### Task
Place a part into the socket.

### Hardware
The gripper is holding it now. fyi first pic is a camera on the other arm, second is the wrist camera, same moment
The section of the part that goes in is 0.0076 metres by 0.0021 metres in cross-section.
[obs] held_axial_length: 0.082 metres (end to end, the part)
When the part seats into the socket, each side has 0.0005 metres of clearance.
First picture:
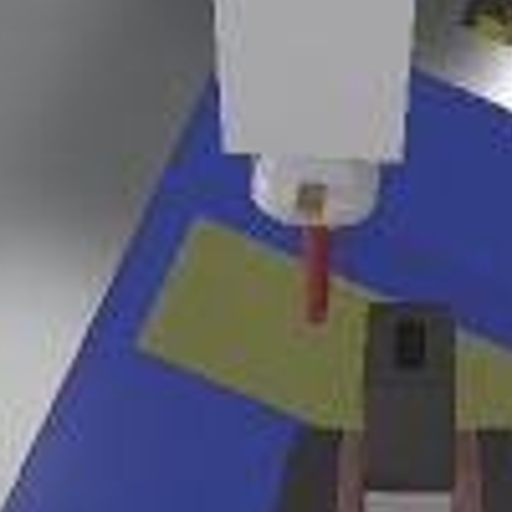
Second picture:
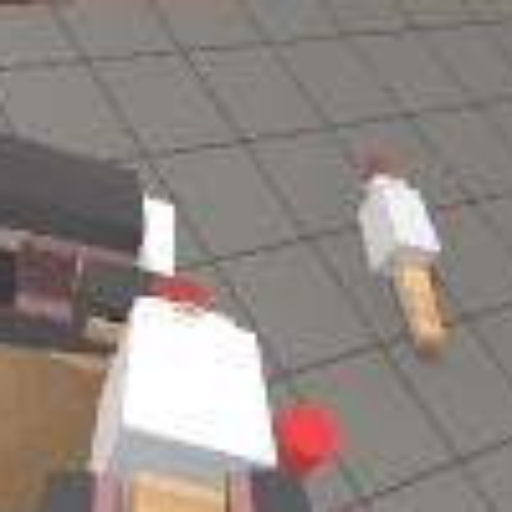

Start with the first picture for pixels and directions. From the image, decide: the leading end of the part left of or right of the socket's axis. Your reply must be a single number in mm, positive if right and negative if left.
-9.0

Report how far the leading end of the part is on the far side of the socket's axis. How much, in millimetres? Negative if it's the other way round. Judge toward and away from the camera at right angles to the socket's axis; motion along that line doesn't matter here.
6.3

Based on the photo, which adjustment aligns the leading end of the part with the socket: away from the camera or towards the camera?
Towards

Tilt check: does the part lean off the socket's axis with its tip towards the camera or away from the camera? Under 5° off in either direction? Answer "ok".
ok

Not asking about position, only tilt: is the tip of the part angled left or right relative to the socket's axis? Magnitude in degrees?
Left, 3°

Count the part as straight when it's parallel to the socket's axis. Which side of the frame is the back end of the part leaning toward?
Right
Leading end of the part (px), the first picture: (317, 307)
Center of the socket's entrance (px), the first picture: (409, 344)
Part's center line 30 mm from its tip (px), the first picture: (322, 27)
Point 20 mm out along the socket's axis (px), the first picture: (409, 159)
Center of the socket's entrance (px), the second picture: (121, 328)
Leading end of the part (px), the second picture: (177, 284)
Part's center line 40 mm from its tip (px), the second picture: (175, 459)
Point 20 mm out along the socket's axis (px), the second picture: (116, 403)
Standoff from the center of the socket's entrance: 0.4 mm
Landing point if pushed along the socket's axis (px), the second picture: (177, 283)
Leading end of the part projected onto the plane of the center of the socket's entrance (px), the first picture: (317, 310)

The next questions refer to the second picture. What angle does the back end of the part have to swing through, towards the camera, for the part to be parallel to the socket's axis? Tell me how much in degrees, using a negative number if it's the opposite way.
3
